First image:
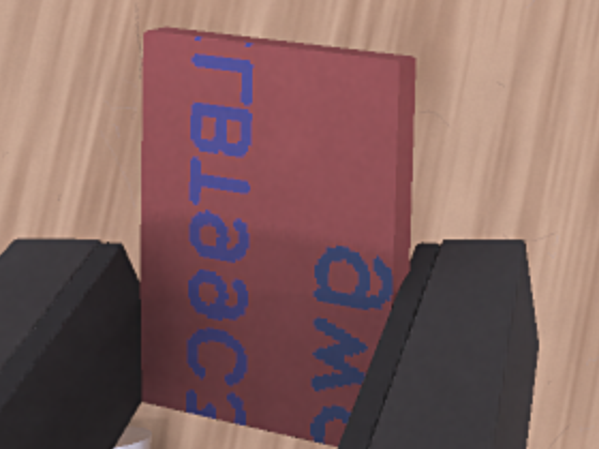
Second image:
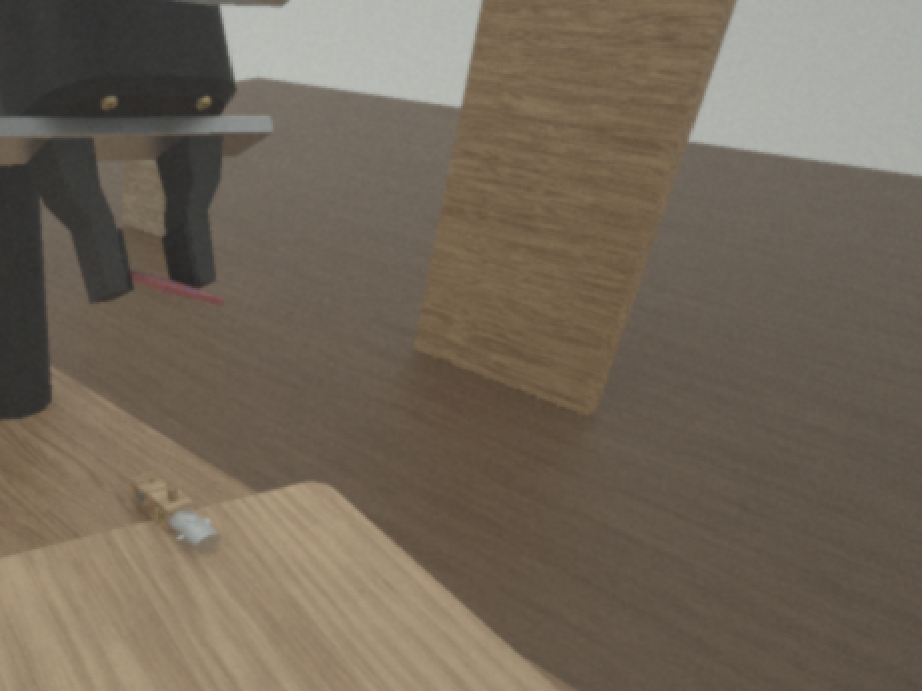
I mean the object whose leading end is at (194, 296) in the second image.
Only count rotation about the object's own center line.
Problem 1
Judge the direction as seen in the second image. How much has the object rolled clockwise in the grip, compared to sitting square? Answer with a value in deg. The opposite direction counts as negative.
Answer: +16
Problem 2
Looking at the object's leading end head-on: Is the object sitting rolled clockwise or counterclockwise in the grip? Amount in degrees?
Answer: clockwise, 16 degrees
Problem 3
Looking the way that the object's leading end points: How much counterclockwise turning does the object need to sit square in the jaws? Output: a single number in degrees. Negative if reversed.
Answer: -16
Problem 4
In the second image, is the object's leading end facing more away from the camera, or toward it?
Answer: toward
